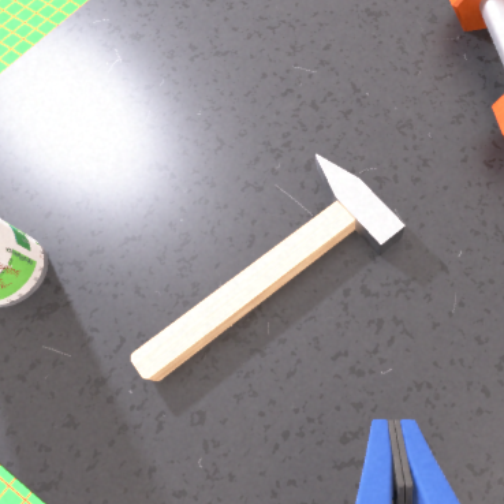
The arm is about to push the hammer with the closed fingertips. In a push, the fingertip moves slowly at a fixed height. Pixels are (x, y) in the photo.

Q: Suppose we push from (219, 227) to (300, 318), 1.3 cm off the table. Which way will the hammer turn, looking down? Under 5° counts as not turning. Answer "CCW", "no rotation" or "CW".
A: CCW
